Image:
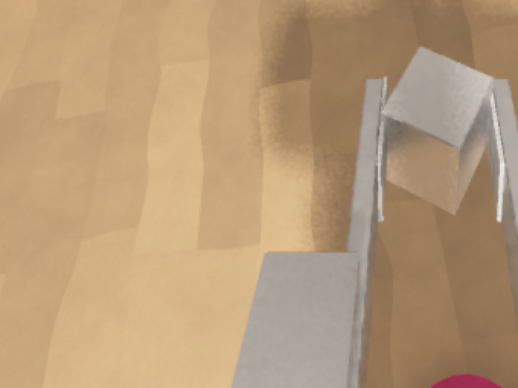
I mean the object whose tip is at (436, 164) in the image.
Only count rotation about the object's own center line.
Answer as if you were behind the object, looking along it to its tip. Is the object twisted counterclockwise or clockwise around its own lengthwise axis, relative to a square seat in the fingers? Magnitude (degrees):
27.0 degrees clockwise
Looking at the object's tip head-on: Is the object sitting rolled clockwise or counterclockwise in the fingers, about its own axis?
counterclockwise
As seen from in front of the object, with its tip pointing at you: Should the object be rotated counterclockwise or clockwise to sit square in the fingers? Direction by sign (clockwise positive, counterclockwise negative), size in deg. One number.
27.0
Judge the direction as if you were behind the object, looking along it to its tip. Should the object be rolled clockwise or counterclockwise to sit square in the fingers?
counterclockwise
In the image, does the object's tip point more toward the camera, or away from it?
away
